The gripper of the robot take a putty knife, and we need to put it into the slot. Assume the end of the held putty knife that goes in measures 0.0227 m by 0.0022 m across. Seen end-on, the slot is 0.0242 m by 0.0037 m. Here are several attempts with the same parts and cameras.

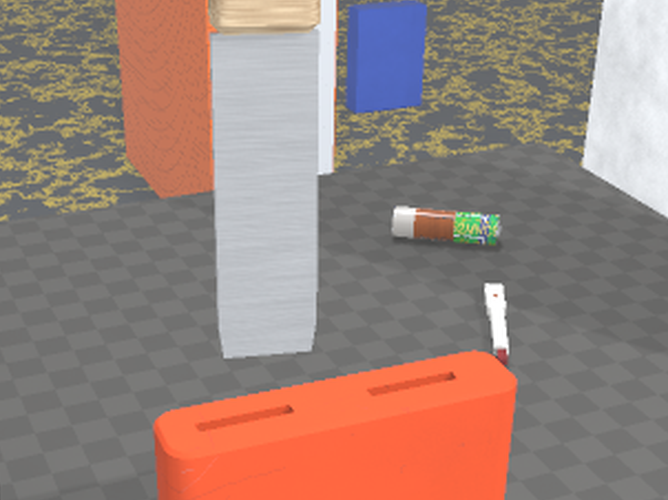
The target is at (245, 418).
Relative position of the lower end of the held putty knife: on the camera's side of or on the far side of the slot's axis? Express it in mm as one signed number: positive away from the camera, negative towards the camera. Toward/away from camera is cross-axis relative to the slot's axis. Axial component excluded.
-0.8
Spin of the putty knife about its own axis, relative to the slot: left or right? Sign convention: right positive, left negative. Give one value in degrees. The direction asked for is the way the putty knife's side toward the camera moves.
-9
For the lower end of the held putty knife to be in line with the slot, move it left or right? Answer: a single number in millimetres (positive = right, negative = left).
-5.6
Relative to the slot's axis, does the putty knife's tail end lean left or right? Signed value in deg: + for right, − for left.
0
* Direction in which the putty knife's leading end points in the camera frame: [-0.02, 0.91, 0.41]

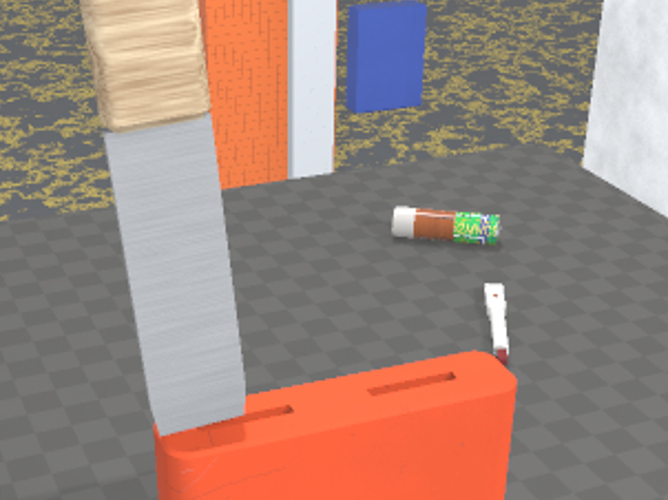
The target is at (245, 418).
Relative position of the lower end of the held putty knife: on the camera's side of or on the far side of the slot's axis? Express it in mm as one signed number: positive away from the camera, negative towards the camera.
-3.5
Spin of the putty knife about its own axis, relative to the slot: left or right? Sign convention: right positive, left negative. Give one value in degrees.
-1
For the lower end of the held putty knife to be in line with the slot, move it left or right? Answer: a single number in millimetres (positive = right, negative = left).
10.2
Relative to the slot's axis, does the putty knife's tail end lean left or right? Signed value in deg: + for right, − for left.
-5
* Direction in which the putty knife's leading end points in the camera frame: [0.07, 0.89, 0.46]

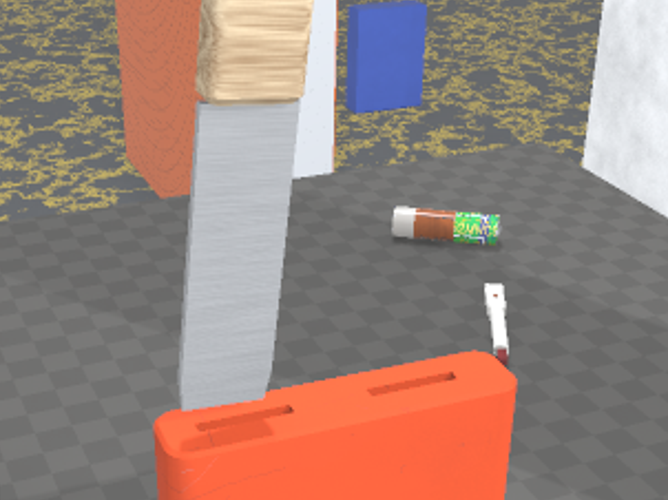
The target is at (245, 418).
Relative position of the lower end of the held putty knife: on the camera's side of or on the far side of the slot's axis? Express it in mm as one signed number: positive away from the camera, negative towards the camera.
-1.3
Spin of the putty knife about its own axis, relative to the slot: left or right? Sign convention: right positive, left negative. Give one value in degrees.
5
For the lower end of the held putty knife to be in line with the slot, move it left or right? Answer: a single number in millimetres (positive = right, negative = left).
5.2
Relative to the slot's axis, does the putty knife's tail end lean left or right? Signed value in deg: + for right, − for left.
6
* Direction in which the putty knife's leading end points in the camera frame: [-0.12, 0.89, 0.45]

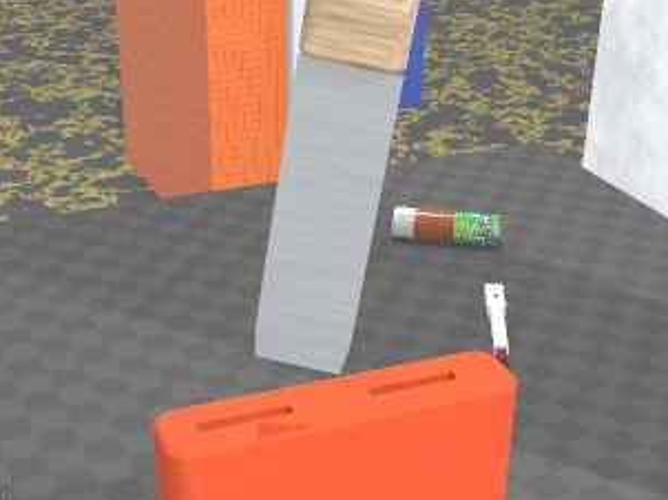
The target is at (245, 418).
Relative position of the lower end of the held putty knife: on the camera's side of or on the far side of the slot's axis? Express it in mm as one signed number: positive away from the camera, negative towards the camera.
4.1
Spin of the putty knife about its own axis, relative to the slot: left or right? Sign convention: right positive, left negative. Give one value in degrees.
-31
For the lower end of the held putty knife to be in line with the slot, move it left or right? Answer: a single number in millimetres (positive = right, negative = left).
-12.8
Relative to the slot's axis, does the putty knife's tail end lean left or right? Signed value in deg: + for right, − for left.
9
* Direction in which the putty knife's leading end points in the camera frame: [-0.17, 0.86, 0.47]

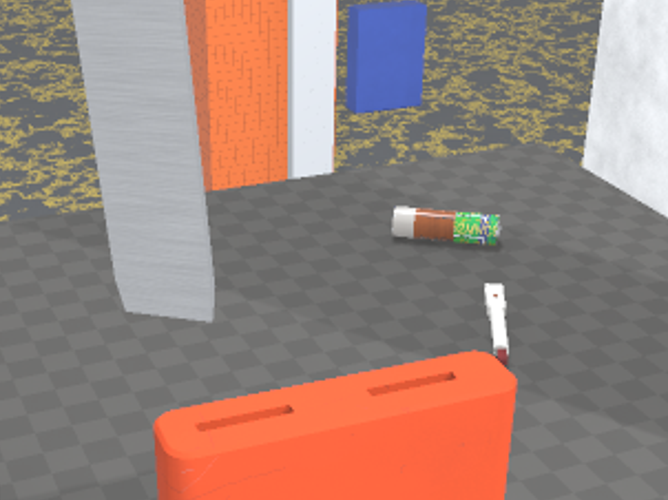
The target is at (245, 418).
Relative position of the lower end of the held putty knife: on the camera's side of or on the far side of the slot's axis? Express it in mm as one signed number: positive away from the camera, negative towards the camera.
-6.5
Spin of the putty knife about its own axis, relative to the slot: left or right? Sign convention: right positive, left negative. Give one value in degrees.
-40
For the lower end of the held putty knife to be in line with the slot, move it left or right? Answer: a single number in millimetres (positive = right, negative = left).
16.5
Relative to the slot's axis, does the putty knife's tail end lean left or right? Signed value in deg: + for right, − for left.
-4
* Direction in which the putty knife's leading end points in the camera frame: [0.04, 0.86, 0.51]

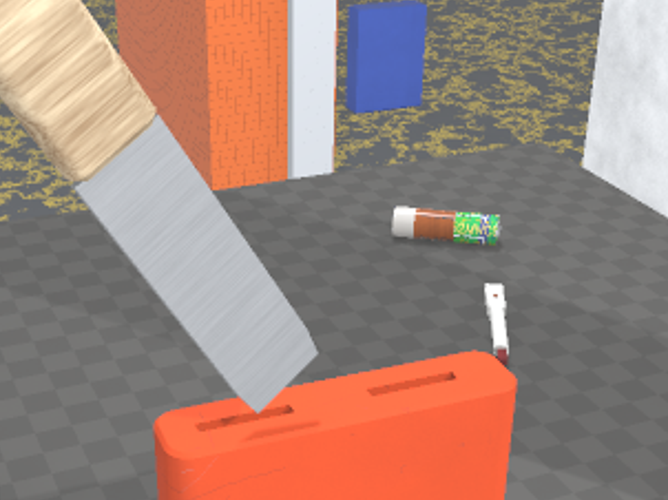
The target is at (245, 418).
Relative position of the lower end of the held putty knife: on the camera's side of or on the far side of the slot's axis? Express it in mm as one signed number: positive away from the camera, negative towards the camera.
1.7
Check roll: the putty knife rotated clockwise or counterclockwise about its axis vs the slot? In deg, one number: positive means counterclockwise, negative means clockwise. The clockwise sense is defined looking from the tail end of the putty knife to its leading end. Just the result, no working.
15
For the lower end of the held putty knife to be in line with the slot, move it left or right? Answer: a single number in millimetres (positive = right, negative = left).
-10.1
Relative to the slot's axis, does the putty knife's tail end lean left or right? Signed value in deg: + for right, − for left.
-28
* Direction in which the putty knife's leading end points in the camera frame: [0.44, 0.66, 0.61]

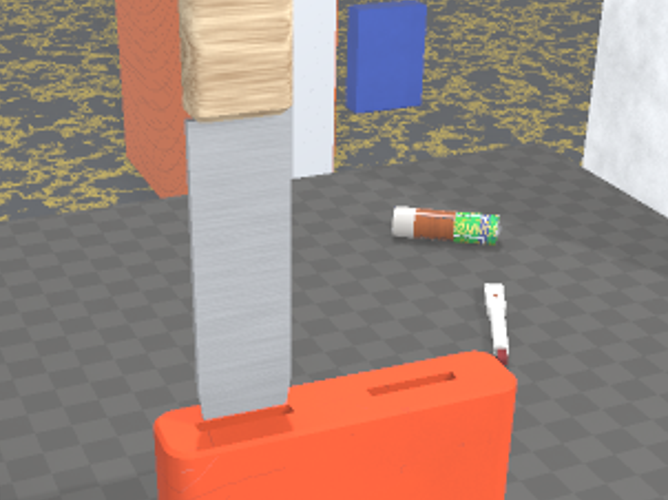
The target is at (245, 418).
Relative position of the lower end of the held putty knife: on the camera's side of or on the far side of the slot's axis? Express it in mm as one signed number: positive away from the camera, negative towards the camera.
0.0
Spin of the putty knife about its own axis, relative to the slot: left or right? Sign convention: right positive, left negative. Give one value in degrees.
0
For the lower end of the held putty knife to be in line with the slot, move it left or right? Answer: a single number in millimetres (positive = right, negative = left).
0.0
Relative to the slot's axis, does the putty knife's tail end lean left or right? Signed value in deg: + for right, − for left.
0
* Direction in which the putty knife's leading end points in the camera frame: [-0.03, 0.87, 0.49]

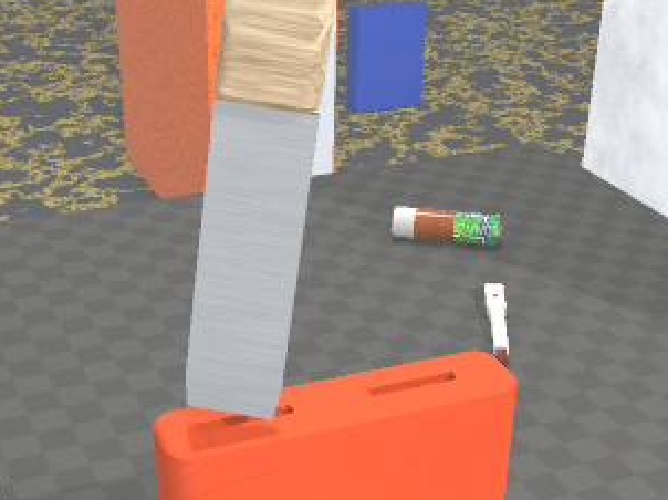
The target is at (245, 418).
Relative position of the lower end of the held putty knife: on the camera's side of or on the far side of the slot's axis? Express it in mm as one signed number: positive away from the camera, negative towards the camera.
-1.2
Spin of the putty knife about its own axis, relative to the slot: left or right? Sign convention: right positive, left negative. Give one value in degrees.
-28
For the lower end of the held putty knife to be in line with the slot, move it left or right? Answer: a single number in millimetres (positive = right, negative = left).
3.5
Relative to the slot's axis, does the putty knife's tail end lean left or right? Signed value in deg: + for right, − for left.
8
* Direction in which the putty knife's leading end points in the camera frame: [-0.15, 0.91, 0.38]
